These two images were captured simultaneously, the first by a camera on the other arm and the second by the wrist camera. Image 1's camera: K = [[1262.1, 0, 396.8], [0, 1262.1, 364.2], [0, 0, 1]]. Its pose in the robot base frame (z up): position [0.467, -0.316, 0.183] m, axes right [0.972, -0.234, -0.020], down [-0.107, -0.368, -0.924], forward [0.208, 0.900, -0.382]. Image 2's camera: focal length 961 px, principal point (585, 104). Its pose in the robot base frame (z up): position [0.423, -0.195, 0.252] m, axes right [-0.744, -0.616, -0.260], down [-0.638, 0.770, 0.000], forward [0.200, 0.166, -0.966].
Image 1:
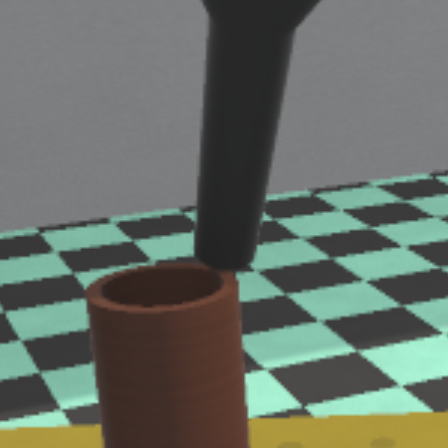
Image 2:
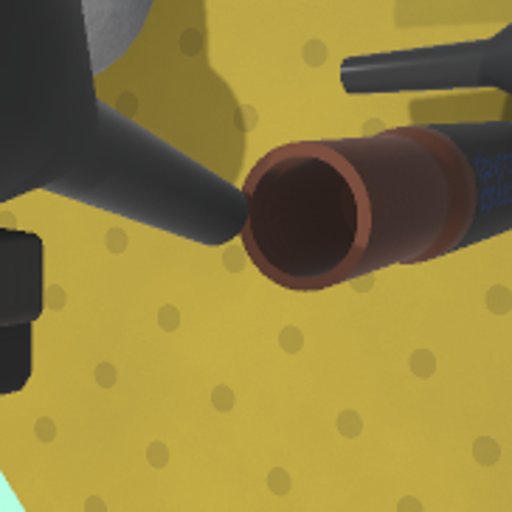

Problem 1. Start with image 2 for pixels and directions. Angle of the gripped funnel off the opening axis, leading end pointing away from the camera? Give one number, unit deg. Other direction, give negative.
11
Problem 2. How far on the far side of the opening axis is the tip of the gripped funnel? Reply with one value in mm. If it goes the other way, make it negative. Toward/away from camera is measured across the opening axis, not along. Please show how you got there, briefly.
Image 2: leading end at (218, 214), opening at (302, 216)
Image 1: leading end at (224, 251), opening at (162, 286)
Let g be the gap along the axis, d the offset away from image 2's camera, and s the offset downward in image 2
s ≈ -2.8 mm
In image 2 it looks 12.2 mm out along the axis: 0.53 g + 0.85 d + 0.01 s = 12.2
In image 1 it looks 4.6 mm out along the axis: 0.95 g + 0.25 d + 0.19 s = 4.6
Solving: g = 1.9 mm, d = 13.2 mm
Final answer: 13.2
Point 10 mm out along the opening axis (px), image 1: (156, 222)
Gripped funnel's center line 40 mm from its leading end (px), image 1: (252, 19)
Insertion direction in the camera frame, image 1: [0.02, 0.92, 0.38]
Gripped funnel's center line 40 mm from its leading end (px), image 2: (50, 133)
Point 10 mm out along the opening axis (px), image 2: (264, 224)
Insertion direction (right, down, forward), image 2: [0.26, 0.00, 0.97]
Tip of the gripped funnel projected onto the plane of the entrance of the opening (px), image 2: (225, 213)
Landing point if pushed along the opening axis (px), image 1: (225, 263)
